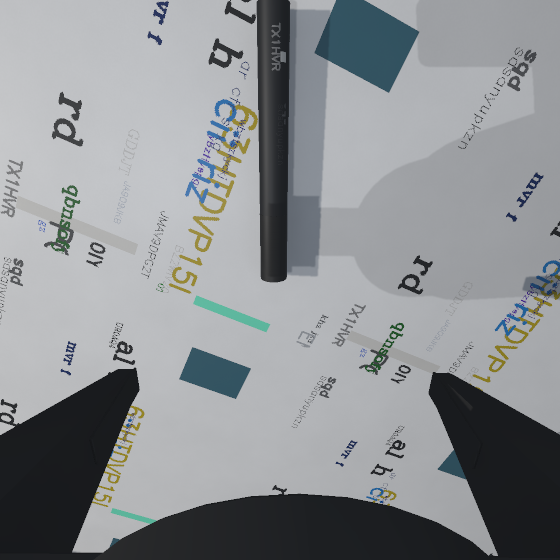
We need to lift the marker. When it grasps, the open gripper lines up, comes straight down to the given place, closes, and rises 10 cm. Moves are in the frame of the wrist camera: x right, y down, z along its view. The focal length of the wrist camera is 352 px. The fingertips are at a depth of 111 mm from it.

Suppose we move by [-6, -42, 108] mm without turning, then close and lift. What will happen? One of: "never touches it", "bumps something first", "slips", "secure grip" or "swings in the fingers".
secure grip

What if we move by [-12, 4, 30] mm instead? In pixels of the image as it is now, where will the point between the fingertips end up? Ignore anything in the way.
[253, 368]

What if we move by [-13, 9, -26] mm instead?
[231, 451]
